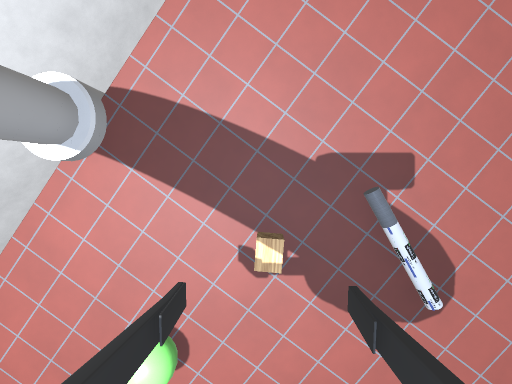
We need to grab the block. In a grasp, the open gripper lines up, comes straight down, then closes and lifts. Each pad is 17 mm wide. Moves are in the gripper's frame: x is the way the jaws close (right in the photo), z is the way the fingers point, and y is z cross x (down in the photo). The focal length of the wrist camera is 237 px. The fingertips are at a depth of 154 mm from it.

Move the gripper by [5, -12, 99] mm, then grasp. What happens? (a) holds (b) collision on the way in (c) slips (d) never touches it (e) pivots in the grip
a

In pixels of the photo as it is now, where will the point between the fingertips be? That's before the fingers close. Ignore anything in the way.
[270, 237]

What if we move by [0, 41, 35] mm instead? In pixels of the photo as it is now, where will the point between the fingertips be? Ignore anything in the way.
[265, 322]

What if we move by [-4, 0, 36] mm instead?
[261, 272]
